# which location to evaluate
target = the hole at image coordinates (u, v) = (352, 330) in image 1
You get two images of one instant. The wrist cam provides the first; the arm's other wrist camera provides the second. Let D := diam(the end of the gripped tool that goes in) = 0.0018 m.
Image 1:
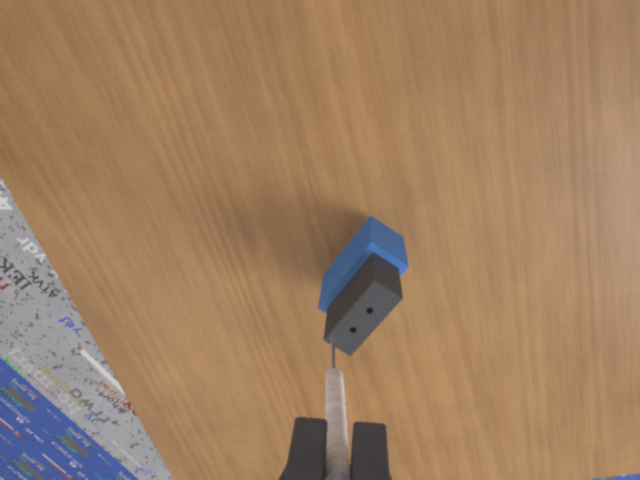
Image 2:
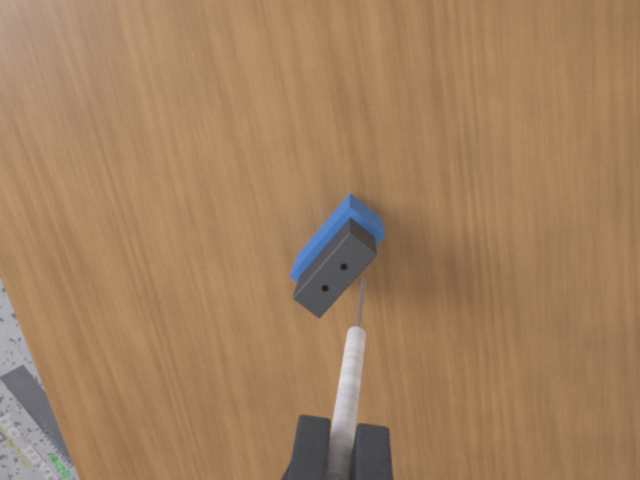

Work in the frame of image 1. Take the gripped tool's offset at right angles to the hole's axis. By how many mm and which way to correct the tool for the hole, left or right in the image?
9 mm right
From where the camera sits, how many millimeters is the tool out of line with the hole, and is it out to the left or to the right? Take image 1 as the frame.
9 mm, to the left
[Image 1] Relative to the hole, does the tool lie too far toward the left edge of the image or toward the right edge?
It lies too far toward the left edge.
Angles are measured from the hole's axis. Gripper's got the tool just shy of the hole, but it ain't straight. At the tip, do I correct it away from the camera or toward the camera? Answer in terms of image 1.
Toward
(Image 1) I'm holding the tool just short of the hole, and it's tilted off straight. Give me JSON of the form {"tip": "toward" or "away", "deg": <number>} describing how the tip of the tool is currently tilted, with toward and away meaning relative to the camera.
{"tip": "away", "deg": 14}
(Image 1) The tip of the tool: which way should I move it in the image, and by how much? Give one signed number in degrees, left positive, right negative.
-4°
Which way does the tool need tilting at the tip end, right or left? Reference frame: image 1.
Right
